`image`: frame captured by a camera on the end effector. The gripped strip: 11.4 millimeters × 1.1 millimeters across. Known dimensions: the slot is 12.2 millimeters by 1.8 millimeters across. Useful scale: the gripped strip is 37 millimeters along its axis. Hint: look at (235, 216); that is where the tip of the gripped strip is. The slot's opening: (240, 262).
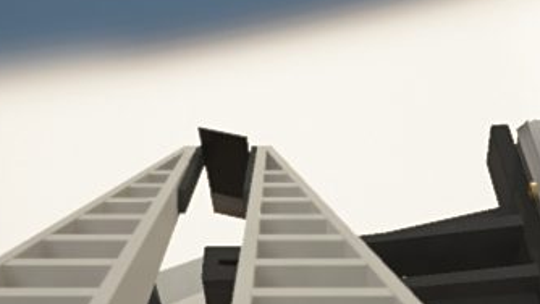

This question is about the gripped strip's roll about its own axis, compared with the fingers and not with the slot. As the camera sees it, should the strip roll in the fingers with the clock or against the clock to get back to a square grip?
against the clock
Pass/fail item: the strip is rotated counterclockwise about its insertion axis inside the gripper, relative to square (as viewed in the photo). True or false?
False
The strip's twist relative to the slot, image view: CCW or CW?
CW
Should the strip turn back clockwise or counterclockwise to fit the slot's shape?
counterclockwise
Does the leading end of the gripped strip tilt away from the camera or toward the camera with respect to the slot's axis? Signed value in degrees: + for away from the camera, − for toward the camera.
6
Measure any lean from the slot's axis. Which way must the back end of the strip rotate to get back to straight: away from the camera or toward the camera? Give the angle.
Away from the camera, 6°
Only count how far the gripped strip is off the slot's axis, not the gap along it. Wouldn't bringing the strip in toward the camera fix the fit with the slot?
Yes
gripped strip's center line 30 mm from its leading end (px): (225, 149)
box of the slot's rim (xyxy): [218, 259, 263, 265]
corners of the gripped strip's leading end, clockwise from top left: (214, 209), (256, 219), (255, 222), (213, 213)
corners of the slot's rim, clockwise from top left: (219, 259), (263, 259), (262, 265), (218, 265)
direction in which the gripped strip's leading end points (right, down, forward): [0.03, 0.63, 0.78]
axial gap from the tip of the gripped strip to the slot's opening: 18.9 mm
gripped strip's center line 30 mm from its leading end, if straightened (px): (228, 138)
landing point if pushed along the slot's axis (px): (238, 256)
